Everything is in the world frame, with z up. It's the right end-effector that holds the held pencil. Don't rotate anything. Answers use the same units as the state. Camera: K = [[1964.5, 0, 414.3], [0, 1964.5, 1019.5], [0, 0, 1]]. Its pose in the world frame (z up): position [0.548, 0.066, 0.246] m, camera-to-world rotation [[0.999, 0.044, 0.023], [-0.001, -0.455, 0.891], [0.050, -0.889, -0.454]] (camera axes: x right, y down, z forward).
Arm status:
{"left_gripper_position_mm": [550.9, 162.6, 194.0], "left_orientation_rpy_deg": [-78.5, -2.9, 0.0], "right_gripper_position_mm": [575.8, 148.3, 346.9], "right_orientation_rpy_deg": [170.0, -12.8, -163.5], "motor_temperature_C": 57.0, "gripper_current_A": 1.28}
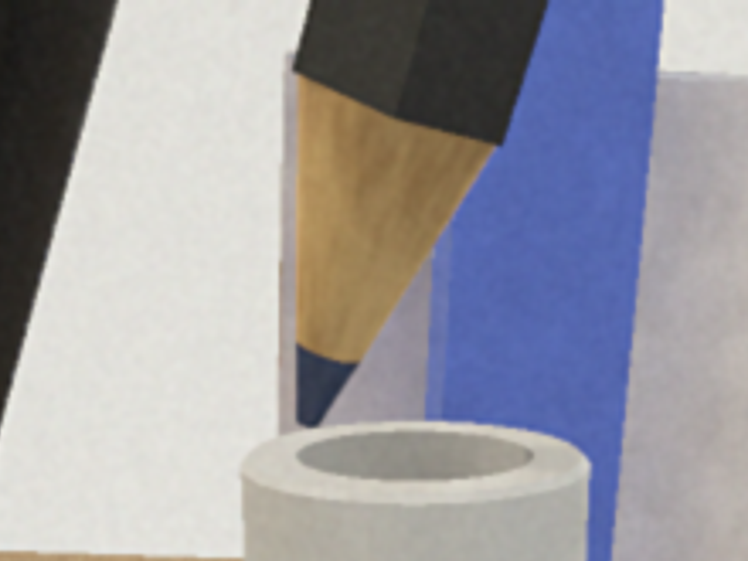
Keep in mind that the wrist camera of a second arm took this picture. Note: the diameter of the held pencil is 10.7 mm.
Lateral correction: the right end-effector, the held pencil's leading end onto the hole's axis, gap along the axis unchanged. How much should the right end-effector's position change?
[5.1, 0.6, 0.3]

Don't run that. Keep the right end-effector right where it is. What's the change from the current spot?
[0.0, 0.0, 0.0]
